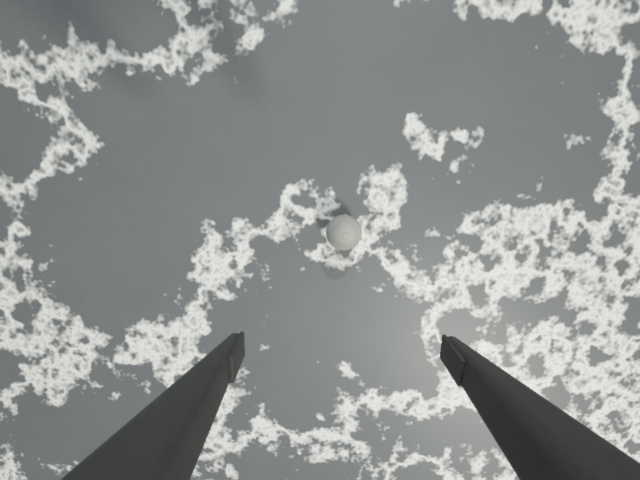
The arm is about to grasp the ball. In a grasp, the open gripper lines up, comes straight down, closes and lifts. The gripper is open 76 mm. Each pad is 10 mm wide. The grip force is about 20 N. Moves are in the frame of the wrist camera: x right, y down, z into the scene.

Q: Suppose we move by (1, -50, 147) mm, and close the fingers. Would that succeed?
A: Yes
